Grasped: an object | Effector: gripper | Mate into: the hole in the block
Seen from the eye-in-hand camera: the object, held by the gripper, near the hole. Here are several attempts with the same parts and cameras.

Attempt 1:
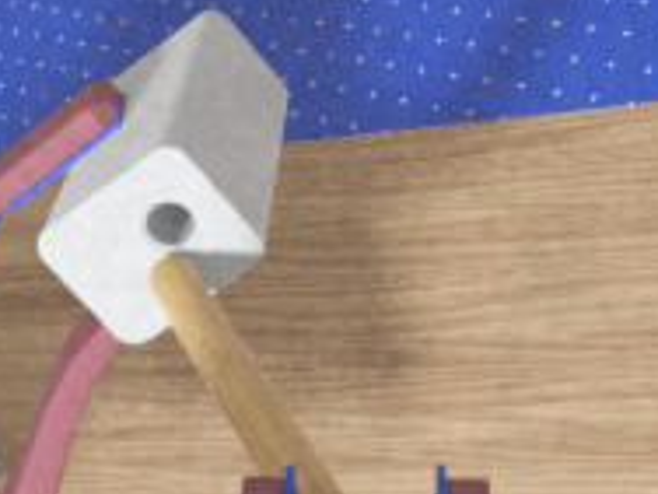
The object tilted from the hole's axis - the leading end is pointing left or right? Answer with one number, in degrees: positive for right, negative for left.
-23
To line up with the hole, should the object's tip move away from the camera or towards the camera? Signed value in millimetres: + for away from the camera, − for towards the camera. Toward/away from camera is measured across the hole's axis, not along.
-5.0
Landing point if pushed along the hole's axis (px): (172, 269)

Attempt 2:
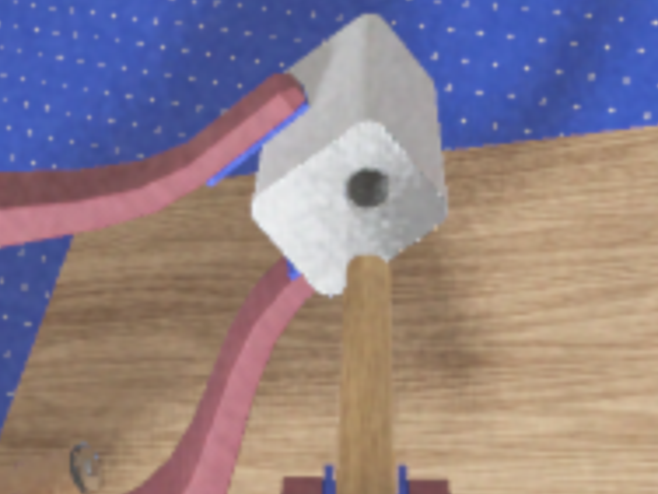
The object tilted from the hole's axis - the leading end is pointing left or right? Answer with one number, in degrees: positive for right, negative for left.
0
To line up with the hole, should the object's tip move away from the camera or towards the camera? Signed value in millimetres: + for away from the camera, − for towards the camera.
0.0
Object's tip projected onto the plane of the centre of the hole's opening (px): (368, 190)
